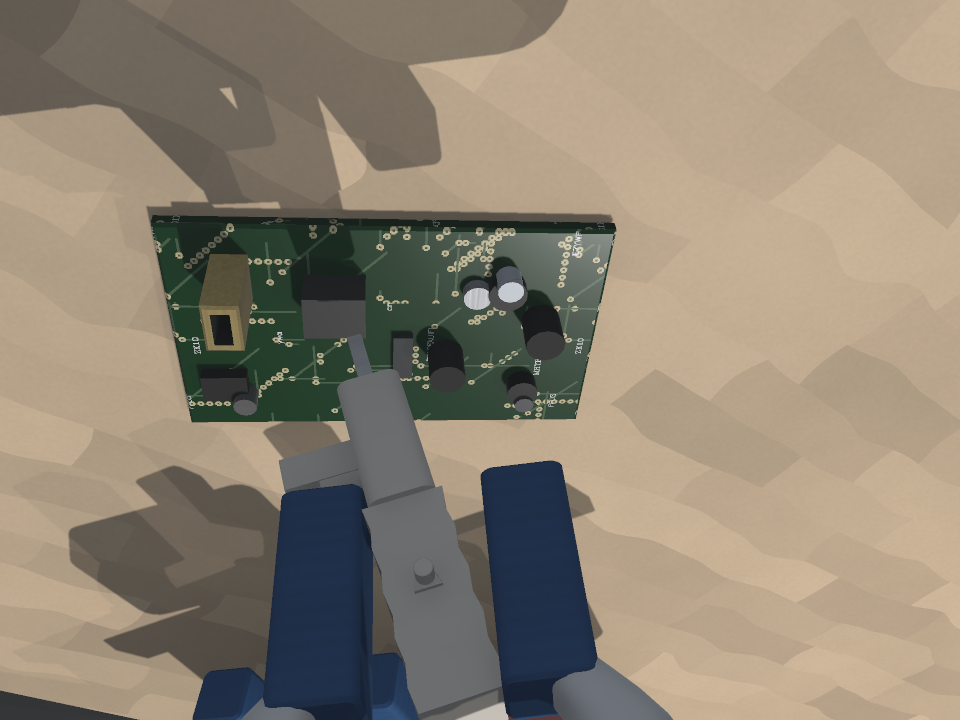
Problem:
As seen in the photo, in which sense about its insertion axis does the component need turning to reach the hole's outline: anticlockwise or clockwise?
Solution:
clockwise
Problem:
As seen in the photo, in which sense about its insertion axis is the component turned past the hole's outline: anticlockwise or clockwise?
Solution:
anticlockwise
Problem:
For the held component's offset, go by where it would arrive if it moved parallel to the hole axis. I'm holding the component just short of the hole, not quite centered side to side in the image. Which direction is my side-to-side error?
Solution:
Rightward.
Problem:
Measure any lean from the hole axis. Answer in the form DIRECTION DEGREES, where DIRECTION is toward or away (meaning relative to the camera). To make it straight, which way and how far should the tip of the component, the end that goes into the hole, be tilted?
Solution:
away 3
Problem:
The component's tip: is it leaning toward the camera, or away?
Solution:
toward
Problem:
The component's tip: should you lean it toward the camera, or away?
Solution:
away
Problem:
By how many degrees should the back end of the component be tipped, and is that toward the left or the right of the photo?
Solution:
13°, toward the left.
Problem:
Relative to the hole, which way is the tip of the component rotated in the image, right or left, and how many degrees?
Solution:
Left, 13 degrees
